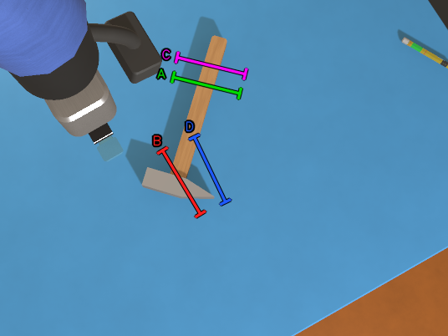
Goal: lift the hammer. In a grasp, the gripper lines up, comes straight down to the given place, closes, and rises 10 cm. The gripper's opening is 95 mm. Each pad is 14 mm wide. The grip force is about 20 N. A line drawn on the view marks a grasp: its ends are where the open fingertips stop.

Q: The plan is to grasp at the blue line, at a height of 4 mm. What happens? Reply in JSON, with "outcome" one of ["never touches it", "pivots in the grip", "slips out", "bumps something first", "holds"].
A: {"outcome": "bumps something first"}
